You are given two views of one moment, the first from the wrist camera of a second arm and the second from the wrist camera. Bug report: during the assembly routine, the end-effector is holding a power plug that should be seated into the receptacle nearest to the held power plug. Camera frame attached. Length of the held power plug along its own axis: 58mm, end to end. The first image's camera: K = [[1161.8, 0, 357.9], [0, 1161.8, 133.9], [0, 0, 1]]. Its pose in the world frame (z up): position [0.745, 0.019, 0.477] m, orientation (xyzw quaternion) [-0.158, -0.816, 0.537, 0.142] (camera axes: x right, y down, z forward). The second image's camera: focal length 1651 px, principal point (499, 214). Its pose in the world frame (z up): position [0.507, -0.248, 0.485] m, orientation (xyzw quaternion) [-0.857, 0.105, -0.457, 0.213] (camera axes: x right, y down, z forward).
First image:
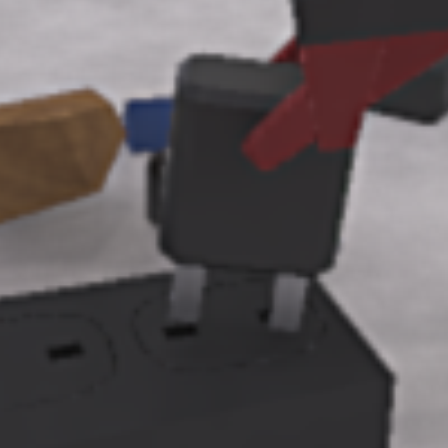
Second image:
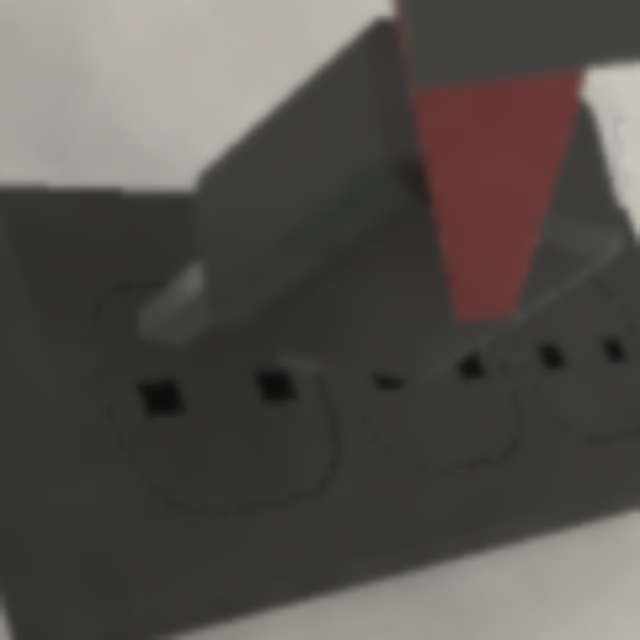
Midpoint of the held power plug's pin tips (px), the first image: (233, 323)
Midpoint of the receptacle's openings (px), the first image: (228, 322)
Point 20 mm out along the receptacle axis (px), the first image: (230, 243)
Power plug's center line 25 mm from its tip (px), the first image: (248, 221)
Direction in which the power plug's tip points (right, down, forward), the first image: [-0.17, 0.92, 0.35]
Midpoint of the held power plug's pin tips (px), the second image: (227, 346)
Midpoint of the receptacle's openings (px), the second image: (221, 391)
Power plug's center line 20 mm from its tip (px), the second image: (316, 278)
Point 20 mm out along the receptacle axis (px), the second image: (322, 328)
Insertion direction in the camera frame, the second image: [-0.74, 0.46, 0.49]
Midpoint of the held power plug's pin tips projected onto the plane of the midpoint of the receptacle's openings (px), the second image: (212, 355)
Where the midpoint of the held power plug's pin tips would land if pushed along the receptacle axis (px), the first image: (232, 335)

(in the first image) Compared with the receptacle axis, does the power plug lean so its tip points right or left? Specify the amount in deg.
6° left

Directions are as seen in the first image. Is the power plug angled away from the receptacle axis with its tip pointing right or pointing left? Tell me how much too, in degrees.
6° left

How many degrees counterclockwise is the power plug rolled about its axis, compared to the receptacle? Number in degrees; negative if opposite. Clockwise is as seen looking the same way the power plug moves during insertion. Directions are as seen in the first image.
-18

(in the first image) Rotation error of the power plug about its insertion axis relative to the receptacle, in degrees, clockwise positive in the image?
+18

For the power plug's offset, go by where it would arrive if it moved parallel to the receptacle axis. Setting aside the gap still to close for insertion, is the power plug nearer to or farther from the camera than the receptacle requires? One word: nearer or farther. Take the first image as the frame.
nearer

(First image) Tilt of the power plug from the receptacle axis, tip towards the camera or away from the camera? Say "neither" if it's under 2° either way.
neither

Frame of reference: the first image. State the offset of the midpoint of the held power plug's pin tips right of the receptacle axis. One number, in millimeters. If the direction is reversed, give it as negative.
1.1
